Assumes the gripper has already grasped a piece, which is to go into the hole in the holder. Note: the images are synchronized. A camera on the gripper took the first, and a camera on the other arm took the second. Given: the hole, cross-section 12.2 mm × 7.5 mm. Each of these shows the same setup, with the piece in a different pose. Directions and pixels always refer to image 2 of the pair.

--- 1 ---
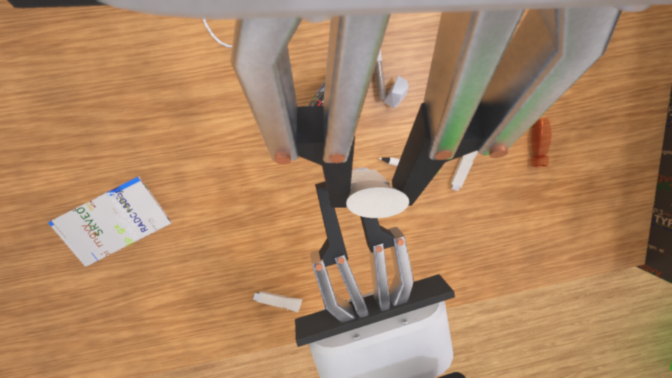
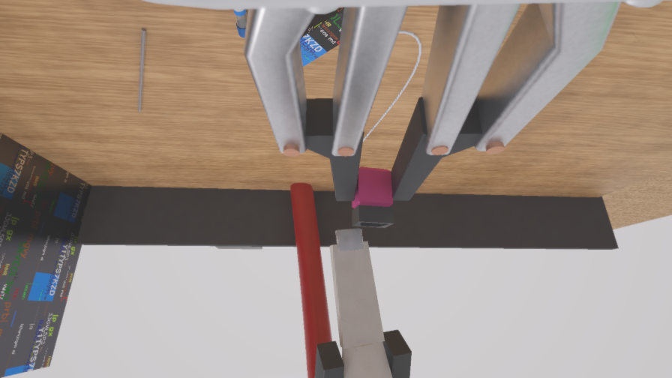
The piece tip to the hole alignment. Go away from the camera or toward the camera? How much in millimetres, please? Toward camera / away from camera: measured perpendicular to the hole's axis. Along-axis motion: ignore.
toward, 3.4 mm
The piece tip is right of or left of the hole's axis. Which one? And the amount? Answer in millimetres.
left, 10.9 mm
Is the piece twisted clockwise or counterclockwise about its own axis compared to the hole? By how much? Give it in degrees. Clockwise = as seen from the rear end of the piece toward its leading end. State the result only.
0°
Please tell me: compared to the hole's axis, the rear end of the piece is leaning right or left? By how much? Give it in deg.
right, 8°
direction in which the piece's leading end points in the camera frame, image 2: [-0.12, -0.96, 0.26]

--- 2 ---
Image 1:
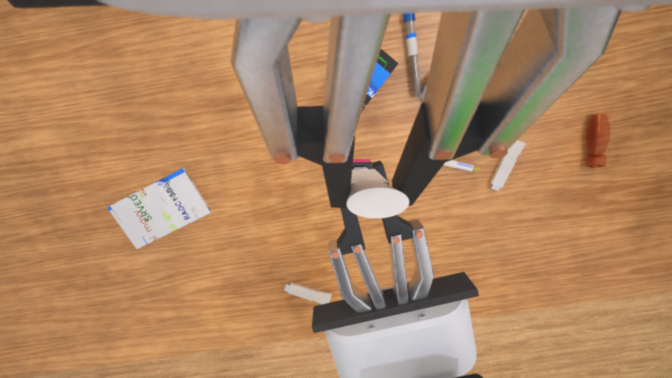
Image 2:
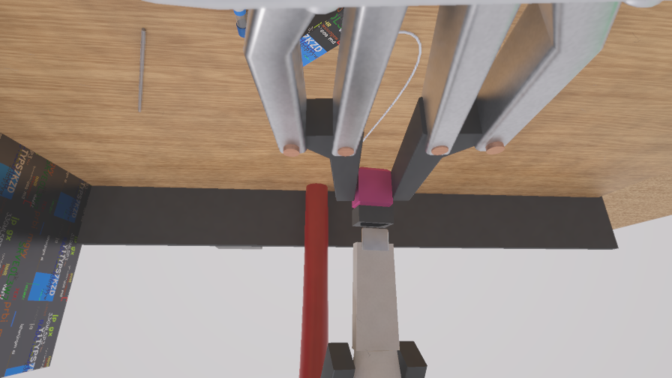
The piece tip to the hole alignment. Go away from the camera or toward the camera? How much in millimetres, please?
0.0 mm
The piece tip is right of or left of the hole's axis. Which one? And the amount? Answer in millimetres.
0.0 mm
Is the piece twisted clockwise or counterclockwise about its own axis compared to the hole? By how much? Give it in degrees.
0°
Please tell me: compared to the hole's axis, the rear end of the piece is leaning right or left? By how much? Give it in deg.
0°
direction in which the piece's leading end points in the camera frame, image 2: [0.02, -0.95, 0.30]
